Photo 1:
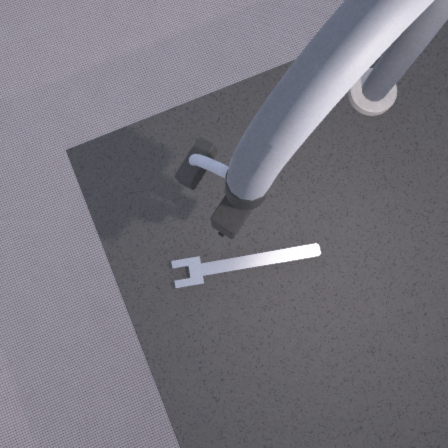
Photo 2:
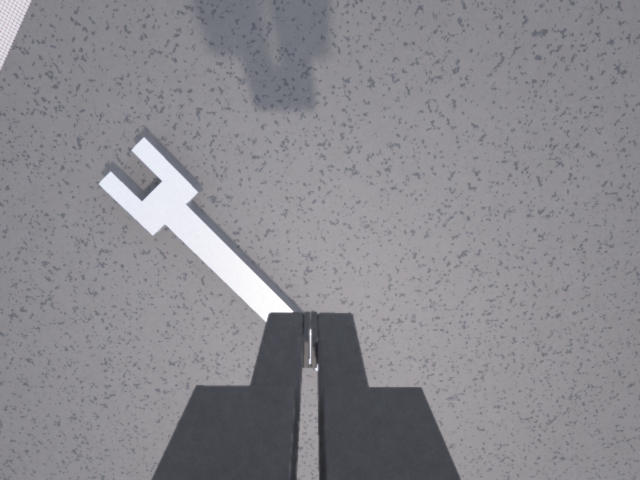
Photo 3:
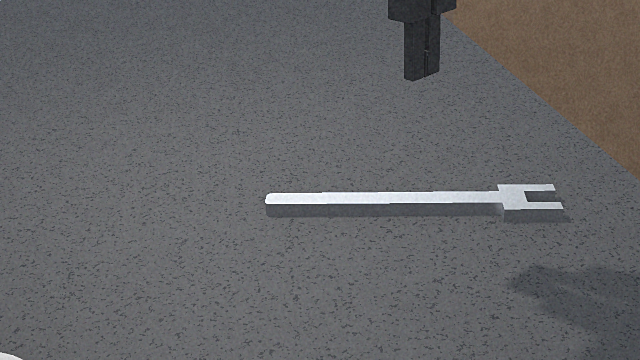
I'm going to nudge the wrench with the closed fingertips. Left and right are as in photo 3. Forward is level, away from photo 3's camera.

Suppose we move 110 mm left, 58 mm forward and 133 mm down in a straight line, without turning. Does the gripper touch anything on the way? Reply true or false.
false
